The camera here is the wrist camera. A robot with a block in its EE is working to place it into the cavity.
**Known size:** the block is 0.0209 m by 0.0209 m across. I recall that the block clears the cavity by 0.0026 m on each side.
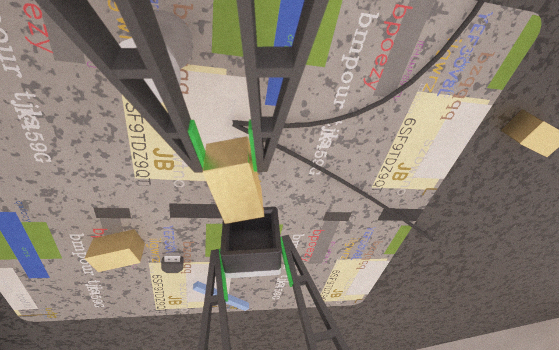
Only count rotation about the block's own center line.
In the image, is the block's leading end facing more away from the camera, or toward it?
Away
